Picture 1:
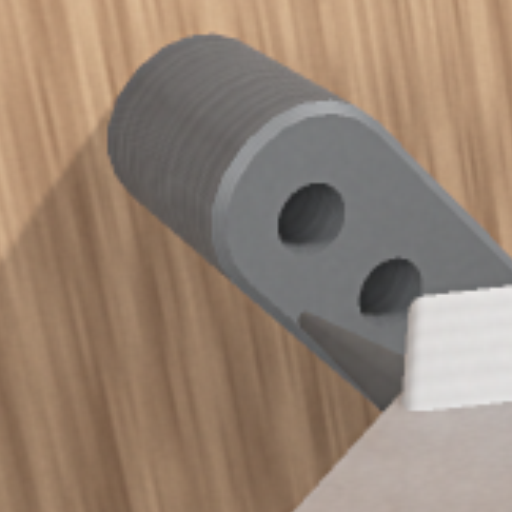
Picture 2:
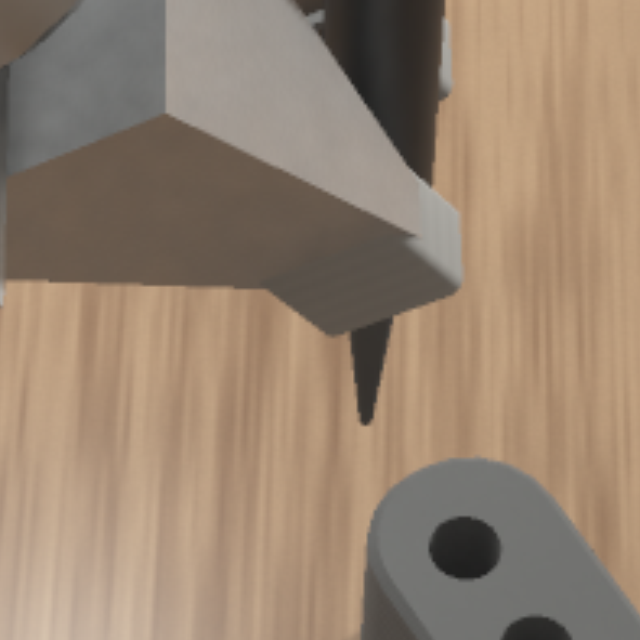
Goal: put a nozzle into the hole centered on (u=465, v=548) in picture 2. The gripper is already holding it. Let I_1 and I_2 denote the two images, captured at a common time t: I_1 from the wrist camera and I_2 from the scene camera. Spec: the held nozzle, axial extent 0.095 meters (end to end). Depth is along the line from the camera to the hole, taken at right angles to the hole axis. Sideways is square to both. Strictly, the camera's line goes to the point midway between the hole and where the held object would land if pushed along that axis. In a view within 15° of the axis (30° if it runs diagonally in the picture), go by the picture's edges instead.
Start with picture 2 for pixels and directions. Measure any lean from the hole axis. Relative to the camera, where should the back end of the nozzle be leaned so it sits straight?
Toward the camera

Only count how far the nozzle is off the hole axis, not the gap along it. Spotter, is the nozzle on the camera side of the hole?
No

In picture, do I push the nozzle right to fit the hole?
Yes
